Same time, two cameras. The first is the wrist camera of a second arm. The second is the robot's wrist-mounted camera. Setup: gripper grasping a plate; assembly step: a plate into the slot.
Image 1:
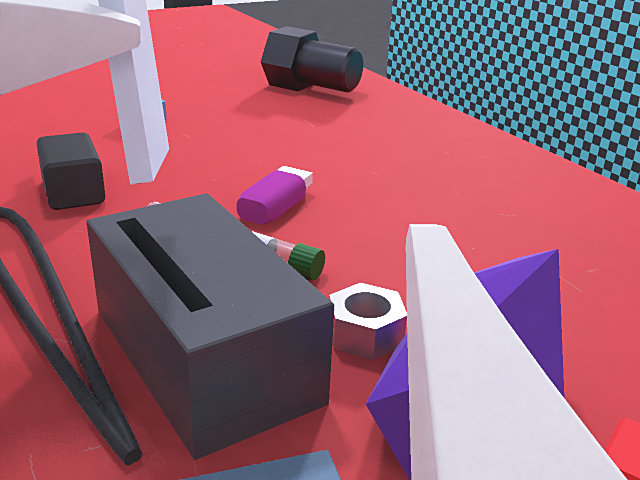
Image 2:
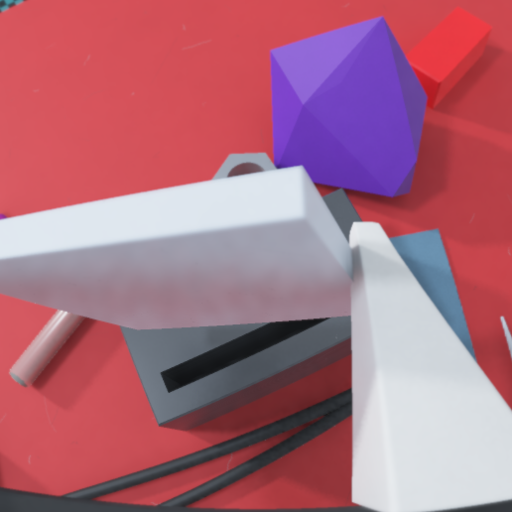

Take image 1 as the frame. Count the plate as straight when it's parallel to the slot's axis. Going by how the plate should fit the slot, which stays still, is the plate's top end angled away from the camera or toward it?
The top end is angled 15 degrees away from the camera.
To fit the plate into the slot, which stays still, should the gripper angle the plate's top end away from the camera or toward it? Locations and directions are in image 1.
Angle the top end 15 degrees toward the camera.
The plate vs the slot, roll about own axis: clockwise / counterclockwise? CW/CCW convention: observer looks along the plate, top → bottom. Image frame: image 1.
clockwise
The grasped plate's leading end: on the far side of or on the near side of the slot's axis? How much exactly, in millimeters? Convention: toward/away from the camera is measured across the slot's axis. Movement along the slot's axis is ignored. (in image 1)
0.0 mm
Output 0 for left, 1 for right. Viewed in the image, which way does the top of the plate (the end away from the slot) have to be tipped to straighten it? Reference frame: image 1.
1
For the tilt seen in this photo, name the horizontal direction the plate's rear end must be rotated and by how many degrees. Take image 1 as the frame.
Right, 5°
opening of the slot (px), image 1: (159, 259)
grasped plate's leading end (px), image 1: (152, 164)
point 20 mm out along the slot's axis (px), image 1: (155, 203)
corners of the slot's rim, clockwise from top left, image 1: (115, 221), (134, 217), (213, 305), (190, 312)
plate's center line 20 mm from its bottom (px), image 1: (141, 96)
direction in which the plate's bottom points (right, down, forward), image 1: [0.10, 0.96, 0.27]
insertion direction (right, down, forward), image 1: [-0.04, 0.87, 0.48]
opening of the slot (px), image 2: (258, 340)
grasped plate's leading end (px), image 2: (247, 312)
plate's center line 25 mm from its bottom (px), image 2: (205, 293)
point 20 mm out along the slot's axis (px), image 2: (252, 324)
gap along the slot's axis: 32.8 mm
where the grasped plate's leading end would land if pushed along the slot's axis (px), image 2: (258, 340)
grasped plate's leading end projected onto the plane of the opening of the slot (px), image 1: (160, 259)
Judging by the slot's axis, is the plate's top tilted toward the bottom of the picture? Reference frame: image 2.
yes
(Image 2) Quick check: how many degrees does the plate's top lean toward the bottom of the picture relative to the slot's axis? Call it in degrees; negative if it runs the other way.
6
